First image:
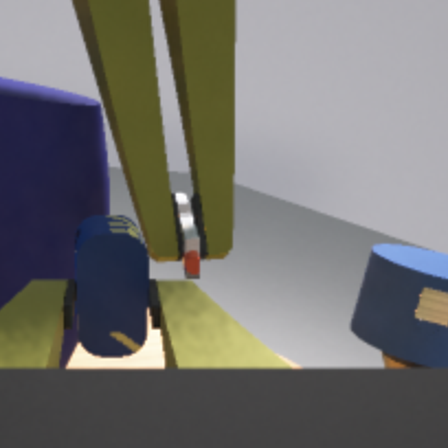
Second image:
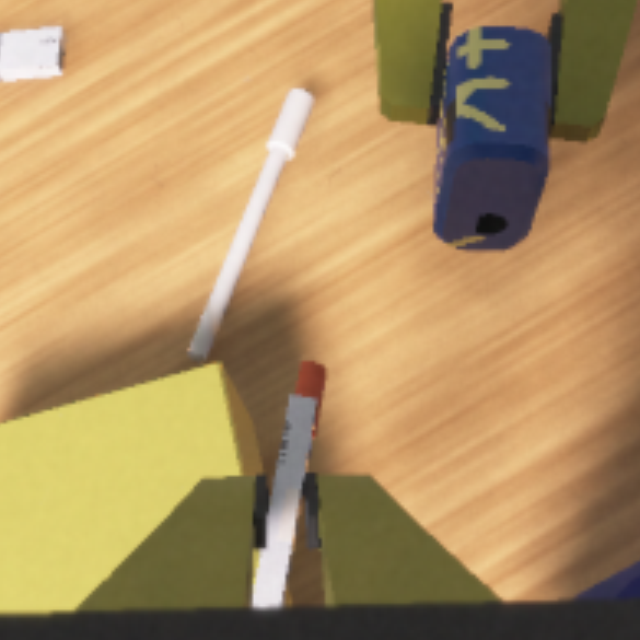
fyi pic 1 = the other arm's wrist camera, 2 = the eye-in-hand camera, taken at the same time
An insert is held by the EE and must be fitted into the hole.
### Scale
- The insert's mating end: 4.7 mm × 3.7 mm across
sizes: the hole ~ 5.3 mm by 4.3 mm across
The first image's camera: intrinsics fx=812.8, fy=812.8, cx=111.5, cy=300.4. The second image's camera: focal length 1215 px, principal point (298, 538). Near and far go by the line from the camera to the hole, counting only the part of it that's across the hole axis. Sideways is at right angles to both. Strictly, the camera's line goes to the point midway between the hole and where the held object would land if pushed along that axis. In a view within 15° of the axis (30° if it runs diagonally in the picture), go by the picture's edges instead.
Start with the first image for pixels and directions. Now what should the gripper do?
Swing the insert's back end 5° left and 3° closer to the camera, pivoting on its tip. Move the insert 21.5 mm left and 10.3 mm closer to the camera. Then push it straight in.
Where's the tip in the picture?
(194, 265)
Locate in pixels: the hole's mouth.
(104, 288)
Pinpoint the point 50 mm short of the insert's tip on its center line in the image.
(183, 225)
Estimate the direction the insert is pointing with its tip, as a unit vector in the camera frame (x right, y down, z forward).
[-0.03, 0.29, -0.96]
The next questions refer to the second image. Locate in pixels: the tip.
(310, 367)
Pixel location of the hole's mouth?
(488, 224)
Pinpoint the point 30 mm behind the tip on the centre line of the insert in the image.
(273, 574)
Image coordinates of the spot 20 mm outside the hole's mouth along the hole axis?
(485, 351)
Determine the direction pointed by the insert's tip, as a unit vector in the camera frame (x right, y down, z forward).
[0.17, -0.94, 0.29]
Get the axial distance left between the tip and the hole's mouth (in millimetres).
23.3 mm
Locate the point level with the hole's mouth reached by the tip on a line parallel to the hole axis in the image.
(321, 220)
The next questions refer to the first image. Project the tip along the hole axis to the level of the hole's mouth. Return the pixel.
(211, 292)
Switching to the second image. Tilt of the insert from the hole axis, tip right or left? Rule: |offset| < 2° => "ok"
right
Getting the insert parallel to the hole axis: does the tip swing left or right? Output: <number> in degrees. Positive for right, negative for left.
-5
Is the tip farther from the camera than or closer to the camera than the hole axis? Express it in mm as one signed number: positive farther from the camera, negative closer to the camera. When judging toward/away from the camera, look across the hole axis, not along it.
0.3
